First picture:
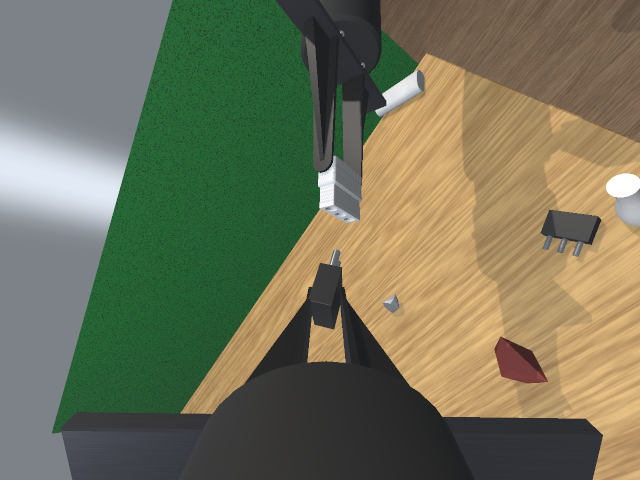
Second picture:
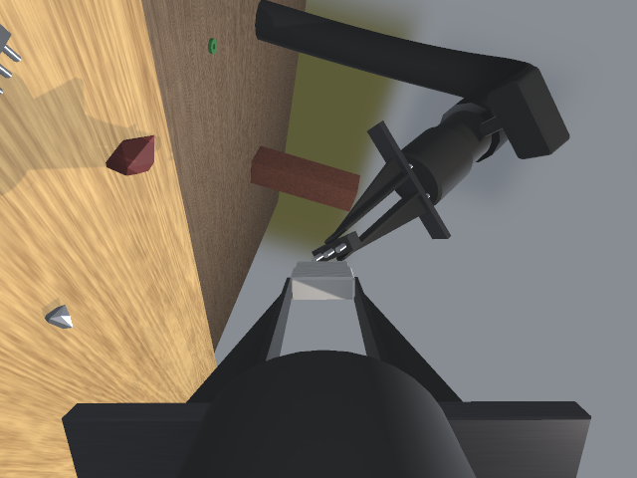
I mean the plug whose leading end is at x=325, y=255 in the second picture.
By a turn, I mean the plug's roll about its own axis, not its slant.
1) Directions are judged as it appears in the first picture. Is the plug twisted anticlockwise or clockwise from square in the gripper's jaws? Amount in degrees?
4 deg anticlockwise
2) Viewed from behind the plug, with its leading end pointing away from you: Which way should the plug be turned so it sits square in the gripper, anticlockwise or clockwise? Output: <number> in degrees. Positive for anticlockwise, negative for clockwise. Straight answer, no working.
-4
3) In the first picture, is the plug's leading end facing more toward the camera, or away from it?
Away
